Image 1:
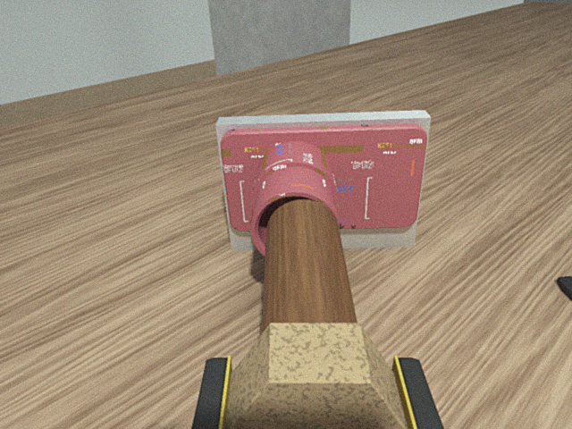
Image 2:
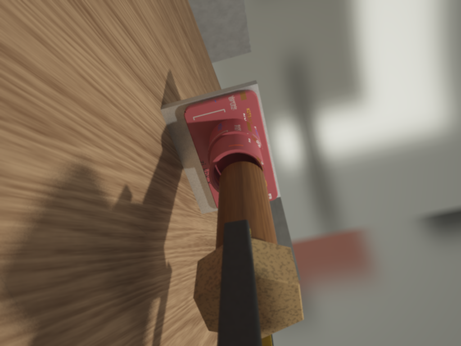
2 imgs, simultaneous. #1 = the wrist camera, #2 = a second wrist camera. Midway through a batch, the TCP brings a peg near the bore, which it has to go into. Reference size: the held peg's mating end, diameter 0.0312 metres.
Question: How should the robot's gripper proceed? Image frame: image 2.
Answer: Shift the peg 3.0 mm to the left and 3.1 mm nearer to the camera. Then slide it straight in.
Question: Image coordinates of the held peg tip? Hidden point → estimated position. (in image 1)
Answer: (302, 230)
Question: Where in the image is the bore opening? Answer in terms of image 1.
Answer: (294, 231)
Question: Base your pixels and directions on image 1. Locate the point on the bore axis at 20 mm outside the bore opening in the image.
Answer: (294, 257)
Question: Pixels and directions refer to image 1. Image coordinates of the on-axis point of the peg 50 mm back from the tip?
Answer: (308, 313)
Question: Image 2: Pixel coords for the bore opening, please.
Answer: (237, 175)
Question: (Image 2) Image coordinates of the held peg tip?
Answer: (242, 181)
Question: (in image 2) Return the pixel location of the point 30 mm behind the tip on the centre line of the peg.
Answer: (244, 209)
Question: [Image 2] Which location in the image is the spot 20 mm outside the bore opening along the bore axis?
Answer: (238, 191)
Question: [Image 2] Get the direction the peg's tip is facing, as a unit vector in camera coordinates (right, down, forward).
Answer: [0.00, -0.53, 0.85]
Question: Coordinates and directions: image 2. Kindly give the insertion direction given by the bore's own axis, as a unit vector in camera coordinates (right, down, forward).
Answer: [-0.02, -0.51, 0.86]
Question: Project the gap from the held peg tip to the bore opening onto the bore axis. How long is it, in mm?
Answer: 3.4 mm
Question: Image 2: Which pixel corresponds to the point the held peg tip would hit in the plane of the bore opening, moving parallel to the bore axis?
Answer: (241, 178)
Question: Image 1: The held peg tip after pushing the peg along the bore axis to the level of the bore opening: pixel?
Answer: (302, 226)
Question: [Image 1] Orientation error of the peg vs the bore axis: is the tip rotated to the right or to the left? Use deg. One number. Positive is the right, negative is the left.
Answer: -1
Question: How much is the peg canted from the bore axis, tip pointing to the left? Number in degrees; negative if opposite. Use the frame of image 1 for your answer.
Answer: 1
